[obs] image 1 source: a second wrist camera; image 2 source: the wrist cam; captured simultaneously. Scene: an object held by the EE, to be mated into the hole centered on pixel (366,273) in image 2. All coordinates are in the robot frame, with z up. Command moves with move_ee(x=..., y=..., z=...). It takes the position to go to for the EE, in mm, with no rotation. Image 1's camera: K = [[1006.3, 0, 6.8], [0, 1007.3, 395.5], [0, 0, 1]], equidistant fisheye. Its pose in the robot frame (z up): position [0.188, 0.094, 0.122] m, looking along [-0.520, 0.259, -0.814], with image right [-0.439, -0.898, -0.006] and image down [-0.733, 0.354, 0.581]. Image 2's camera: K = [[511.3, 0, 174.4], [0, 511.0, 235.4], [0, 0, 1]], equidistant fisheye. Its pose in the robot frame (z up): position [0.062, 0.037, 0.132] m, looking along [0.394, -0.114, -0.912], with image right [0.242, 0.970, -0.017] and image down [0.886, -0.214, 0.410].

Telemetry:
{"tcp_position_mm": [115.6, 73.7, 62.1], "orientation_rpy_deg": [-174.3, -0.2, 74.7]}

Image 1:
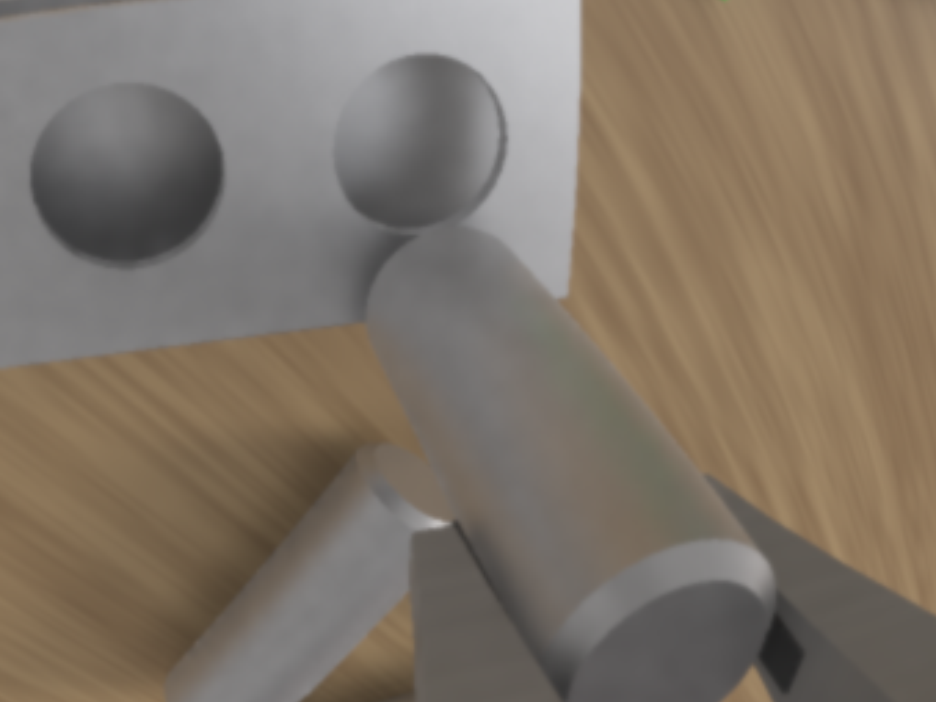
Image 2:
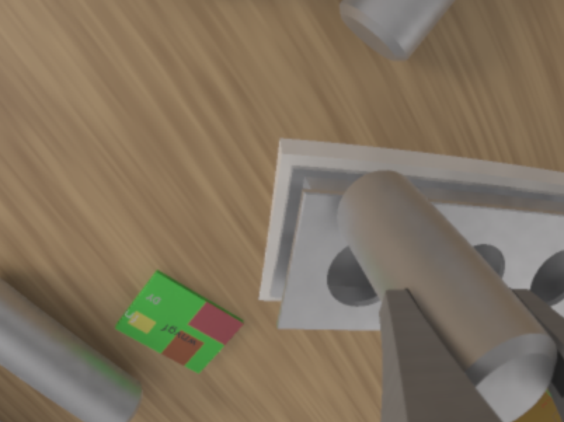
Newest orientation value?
[-174.3, -0.2, 74.7]
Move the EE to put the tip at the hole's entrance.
move_ee(x=135.0, y=70.7, z=59.6)
